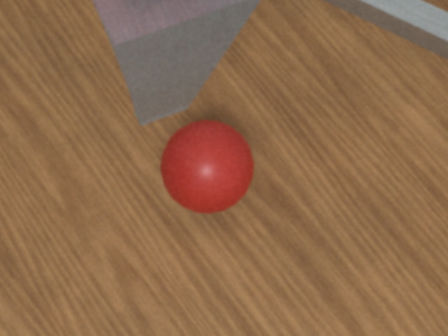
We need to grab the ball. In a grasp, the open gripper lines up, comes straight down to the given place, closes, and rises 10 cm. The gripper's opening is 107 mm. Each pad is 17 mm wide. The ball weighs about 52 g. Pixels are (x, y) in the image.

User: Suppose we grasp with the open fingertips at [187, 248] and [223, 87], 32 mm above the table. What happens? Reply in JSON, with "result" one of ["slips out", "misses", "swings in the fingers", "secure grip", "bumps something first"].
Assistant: {"result": "secure grip"}
